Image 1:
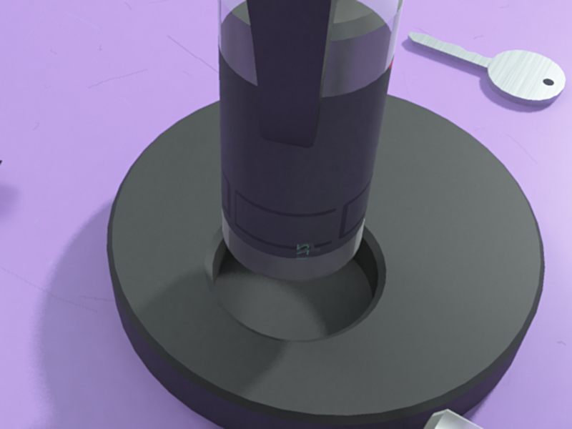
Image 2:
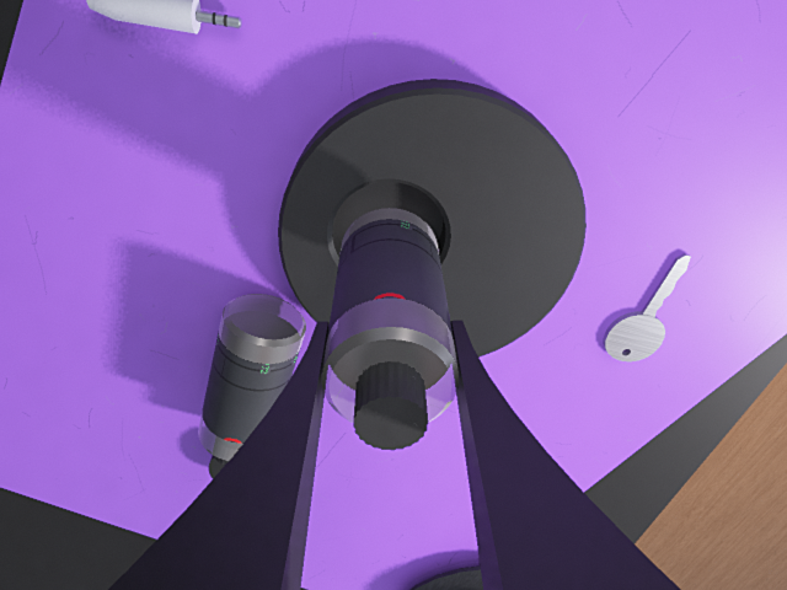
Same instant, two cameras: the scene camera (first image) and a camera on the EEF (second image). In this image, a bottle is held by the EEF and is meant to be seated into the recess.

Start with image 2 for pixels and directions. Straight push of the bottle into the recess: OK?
Yes. It's lined up and straight, so push it straight in.
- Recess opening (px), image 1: x=295, y=264
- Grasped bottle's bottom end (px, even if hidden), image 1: x=291, y=230
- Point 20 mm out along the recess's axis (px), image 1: x=300, y=213
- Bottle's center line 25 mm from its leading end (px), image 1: x=297, y=158
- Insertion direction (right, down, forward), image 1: [-0.04, 0.65, 0.76]
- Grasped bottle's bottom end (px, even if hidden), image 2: x=389, y=250
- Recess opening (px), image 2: x=389, y=238
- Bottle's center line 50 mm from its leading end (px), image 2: x=390, y=334
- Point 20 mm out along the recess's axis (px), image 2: x=389, y=264
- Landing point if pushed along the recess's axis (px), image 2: x=389, y=233
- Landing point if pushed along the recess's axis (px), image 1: x=289, y=263
